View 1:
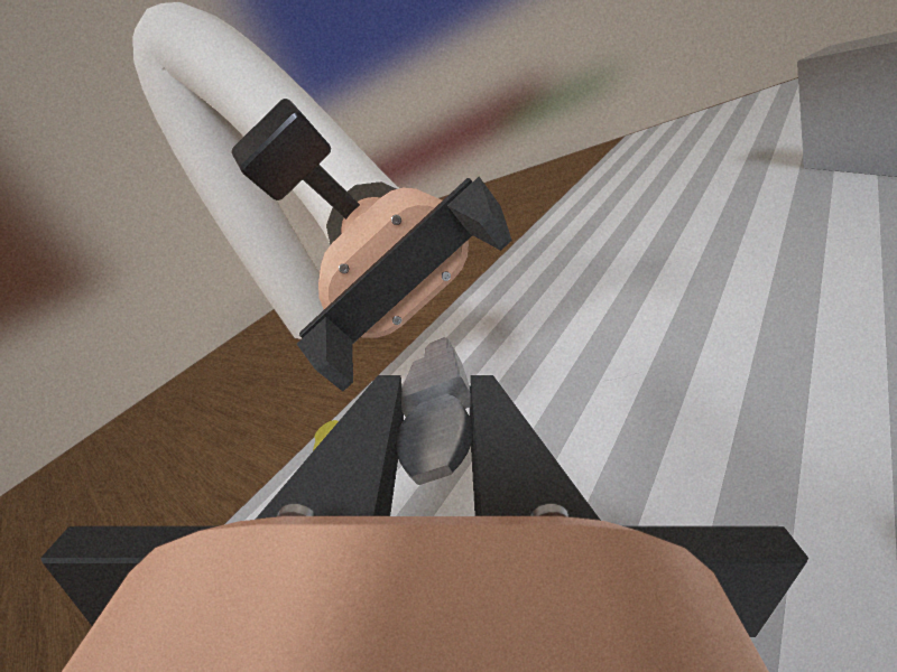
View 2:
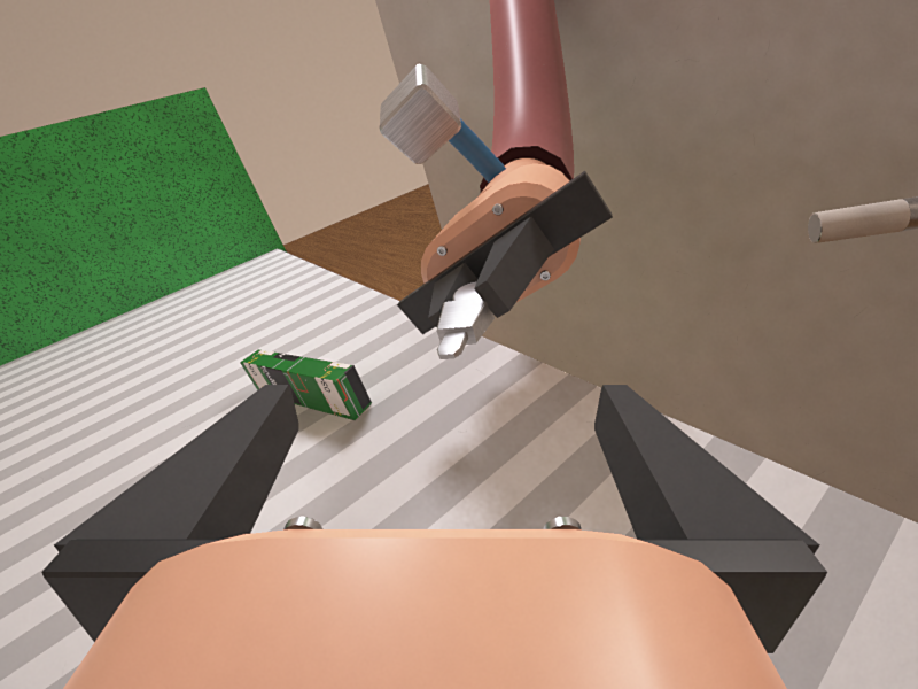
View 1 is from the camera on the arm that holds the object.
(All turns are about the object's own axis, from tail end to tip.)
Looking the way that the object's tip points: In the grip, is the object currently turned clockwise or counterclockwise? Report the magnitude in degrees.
24.6° counterclockwise

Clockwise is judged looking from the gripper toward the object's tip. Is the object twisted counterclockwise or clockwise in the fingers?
counterclockwise
